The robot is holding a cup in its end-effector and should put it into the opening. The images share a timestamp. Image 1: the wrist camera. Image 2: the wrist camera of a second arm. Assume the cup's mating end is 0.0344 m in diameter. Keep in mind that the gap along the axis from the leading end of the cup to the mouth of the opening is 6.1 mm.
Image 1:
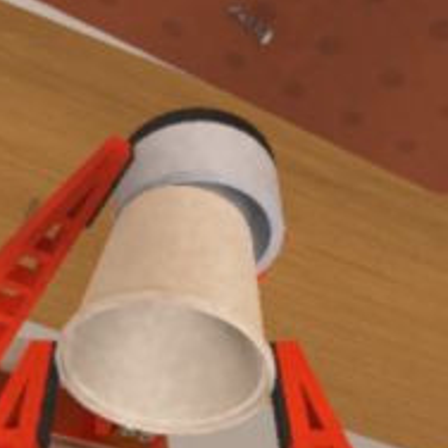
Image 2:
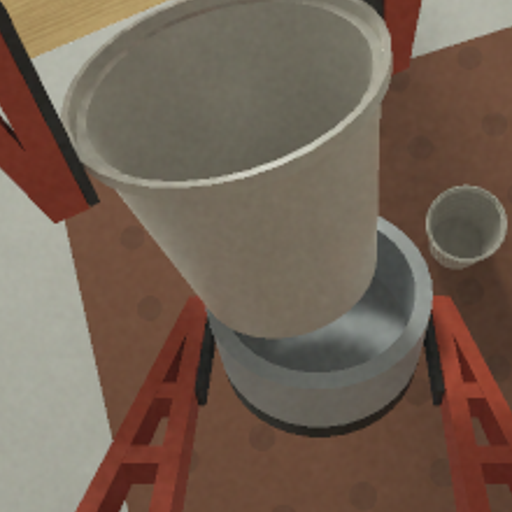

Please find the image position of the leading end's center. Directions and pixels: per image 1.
(182, 244)

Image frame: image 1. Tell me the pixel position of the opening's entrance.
(197, 239)

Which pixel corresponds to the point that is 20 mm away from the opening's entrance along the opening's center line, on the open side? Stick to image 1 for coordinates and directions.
(199, 300)

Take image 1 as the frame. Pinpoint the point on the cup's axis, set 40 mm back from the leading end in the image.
(164, 371)

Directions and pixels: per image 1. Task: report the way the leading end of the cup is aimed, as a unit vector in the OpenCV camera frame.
[0.10, -0.78, 0.62]

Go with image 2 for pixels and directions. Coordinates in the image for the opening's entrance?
(318, 286)

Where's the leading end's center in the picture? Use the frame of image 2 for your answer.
(286, 261)

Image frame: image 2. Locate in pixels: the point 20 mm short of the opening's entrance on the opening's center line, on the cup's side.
(316, 217)

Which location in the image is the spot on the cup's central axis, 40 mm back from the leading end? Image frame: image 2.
(225, 75)

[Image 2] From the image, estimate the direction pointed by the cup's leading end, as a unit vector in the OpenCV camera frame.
[0.16, 0.57, 0.81]

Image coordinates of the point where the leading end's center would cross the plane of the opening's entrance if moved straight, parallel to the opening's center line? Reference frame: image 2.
(288, 280)

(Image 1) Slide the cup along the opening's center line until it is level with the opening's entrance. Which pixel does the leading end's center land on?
(181, 226)

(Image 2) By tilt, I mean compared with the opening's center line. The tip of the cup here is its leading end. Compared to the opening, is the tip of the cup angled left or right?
Right.

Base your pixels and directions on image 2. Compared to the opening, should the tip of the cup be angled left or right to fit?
Left.

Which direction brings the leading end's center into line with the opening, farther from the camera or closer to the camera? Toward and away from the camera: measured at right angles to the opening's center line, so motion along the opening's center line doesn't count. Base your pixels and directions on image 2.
Closer

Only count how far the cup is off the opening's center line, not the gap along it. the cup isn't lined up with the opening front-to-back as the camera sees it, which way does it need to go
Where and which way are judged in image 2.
forward, toward the camera

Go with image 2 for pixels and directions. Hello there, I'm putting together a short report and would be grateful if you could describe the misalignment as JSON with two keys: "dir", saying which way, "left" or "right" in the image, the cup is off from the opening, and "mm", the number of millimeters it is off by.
{"dir": "left", "mm": 5.8}

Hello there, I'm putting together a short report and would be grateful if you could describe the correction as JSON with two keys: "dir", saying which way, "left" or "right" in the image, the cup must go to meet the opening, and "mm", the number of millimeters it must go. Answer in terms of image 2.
{"dir": "right", "mm": 5.8}
